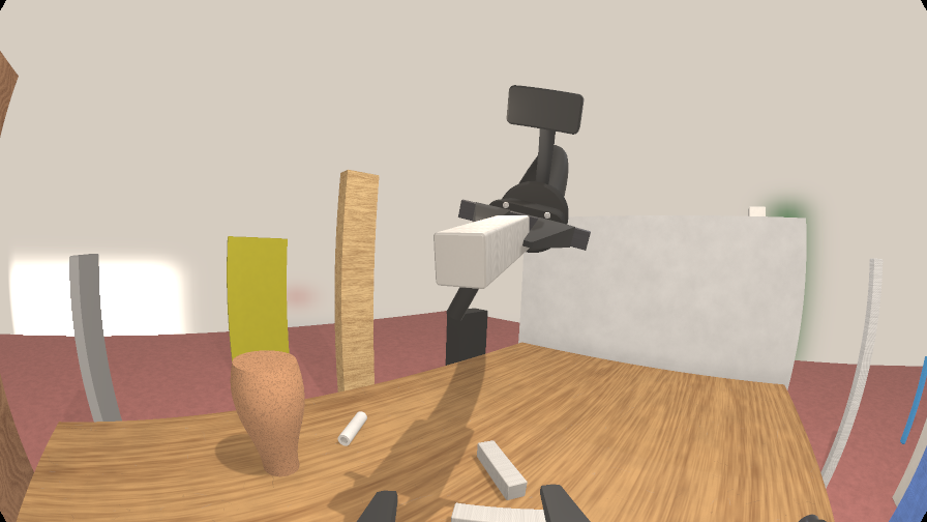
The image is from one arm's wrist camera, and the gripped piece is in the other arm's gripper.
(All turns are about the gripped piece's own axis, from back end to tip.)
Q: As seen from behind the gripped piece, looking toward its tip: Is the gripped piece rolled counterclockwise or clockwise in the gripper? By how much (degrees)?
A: 14 degrees clockwise
